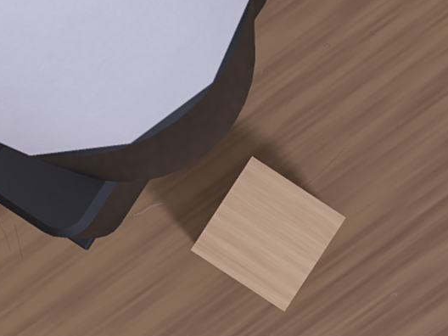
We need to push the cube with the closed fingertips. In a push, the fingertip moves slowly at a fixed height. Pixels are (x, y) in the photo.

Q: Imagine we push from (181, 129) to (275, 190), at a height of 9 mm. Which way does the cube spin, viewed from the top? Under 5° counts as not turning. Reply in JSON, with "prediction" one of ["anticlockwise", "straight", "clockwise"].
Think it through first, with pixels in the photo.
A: In the photo, it goes mostly right.
The center of mass is at (267, 234).
The push's line passes above the center of mass.
Pushing right, above the center of mass, turns it clockwise.
Answer: {"prediction": "clockwise"}
